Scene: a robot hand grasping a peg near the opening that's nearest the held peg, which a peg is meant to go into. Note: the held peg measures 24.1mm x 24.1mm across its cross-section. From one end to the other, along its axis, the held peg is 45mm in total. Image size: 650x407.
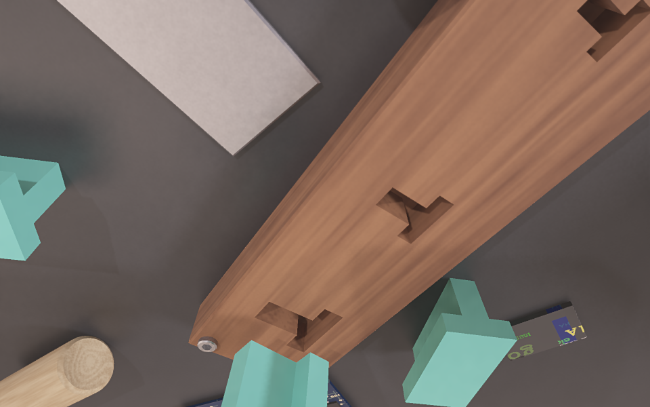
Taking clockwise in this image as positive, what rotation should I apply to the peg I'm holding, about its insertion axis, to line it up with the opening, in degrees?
-4.0°
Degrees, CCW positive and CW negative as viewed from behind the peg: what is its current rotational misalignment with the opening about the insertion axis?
-4.0°
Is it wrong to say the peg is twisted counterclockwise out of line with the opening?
Yes
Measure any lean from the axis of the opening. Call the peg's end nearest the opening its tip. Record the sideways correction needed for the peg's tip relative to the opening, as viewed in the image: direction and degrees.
Left, 2.6°
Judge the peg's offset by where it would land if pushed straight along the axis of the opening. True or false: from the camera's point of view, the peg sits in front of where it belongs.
False
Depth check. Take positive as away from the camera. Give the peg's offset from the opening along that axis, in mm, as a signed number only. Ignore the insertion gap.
+2.9
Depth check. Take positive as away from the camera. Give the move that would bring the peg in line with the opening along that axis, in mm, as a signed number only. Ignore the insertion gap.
-2.9
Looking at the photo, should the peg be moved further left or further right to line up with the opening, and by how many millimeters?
Further right, 4.5 mm
